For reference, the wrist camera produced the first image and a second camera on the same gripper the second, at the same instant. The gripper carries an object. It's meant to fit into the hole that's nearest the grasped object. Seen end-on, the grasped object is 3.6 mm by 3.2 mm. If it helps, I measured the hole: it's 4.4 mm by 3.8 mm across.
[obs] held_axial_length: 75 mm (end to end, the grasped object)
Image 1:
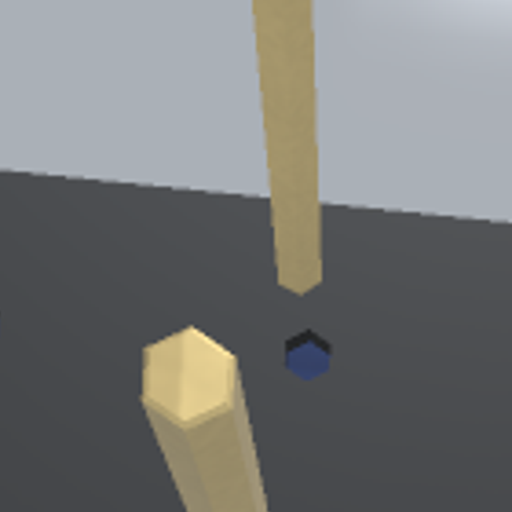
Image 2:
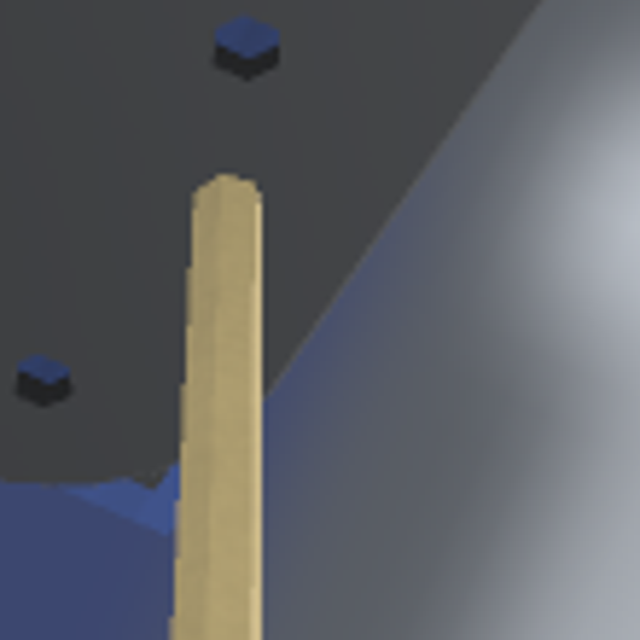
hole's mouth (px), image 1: [307, 355]
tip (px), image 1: [299, 271]
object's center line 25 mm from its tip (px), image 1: [285, 48]
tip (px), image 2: [228, 200]
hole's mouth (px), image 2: [245, 48]
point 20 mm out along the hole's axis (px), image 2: [226, 247]
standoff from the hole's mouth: 16 mm
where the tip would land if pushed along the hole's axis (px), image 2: [243, 45]
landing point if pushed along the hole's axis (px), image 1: [306, 357]

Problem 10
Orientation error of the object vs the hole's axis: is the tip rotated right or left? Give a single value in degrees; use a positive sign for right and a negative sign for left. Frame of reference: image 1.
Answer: 0

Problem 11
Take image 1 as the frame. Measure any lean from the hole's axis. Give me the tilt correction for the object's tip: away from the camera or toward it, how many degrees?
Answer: Away from the camera, 3°

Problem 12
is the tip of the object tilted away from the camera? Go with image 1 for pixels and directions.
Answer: no

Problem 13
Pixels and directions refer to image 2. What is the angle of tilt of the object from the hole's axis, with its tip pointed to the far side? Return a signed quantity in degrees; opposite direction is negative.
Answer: -1
